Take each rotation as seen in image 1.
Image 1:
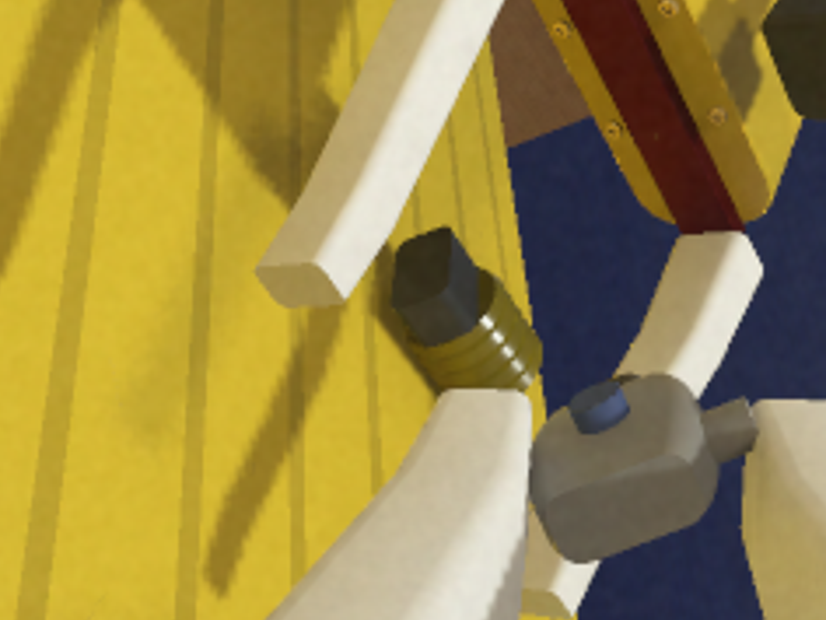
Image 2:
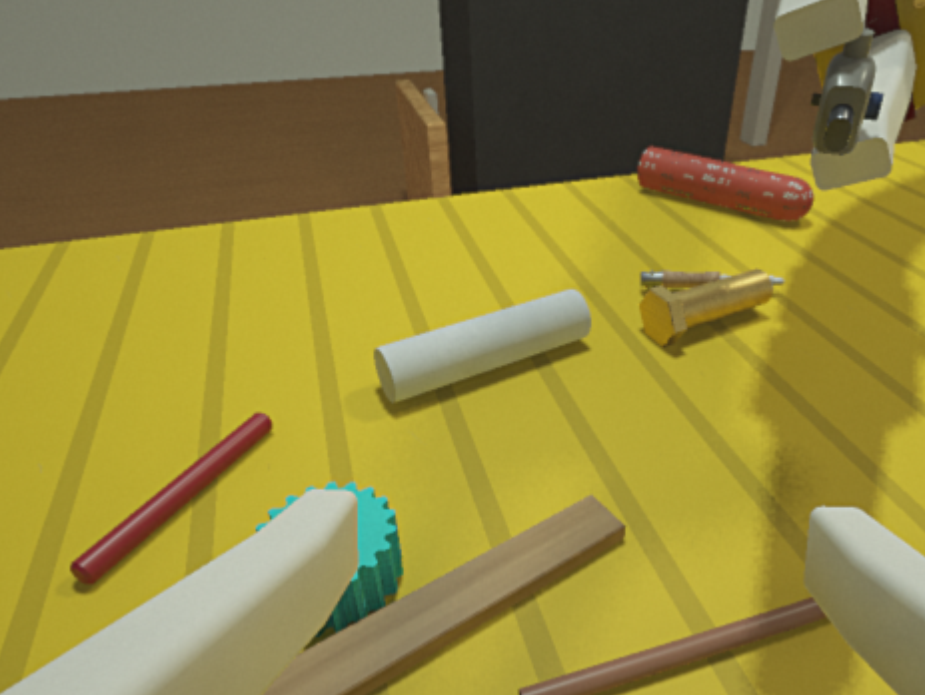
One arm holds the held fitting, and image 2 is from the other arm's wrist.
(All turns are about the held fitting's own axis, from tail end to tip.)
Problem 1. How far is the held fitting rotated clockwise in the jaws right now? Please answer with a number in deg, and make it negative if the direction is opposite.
-24
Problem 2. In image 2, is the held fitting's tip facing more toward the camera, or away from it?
Toward
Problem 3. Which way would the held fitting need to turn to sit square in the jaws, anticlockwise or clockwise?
Clockwise
